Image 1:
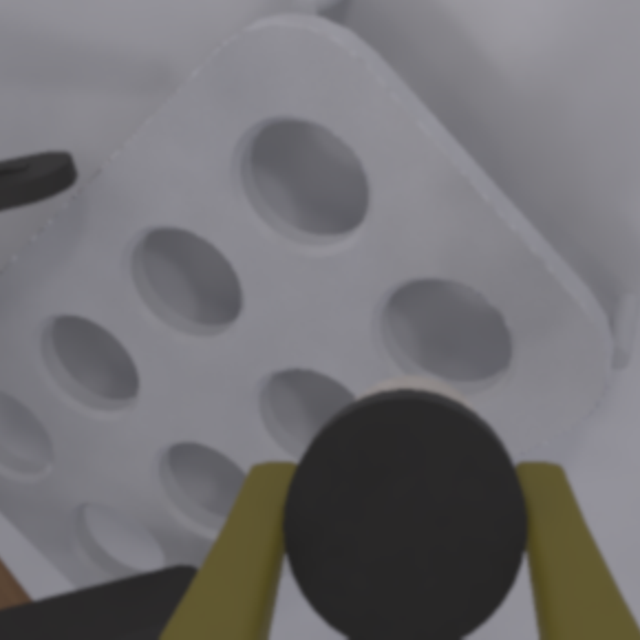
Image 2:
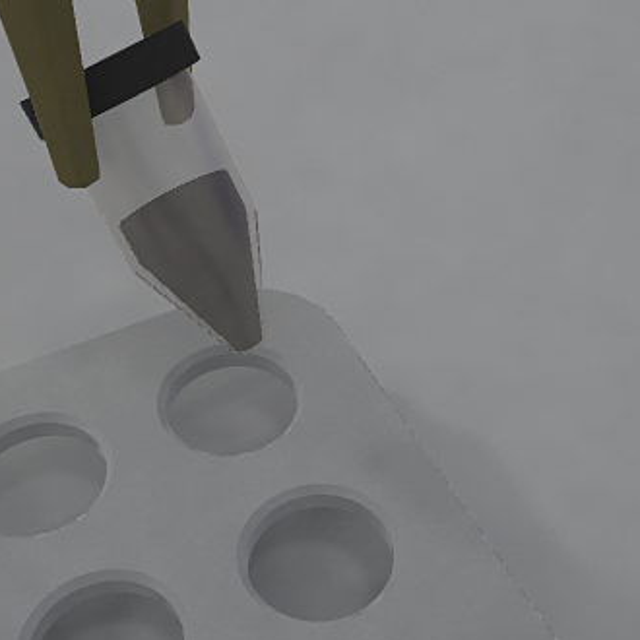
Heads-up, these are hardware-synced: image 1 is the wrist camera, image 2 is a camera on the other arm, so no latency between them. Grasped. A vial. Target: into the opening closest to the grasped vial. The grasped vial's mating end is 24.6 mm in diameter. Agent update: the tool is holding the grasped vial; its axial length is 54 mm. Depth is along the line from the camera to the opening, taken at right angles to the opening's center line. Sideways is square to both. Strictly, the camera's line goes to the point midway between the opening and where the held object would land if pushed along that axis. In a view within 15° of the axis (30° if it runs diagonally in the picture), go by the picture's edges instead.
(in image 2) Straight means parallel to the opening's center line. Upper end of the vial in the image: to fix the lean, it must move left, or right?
right
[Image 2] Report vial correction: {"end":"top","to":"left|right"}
{"end":"top","to":"right"}
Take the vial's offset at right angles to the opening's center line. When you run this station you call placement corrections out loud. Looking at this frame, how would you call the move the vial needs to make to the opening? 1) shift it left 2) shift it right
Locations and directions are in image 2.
1
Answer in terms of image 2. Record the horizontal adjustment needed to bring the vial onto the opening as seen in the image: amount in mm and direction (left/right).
5.3 mm left
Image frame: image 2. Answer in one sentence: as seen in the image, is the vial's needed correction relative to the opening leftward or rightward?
Its needed correction is leftward.
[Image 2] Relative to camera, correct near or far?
Far
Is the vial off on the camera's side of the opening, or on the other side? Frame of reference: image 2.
the camera's side
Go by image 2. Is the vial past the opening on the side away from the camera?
No
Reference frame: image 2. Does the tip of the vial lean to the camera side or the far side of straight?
It leans to the camera side, by 29°.
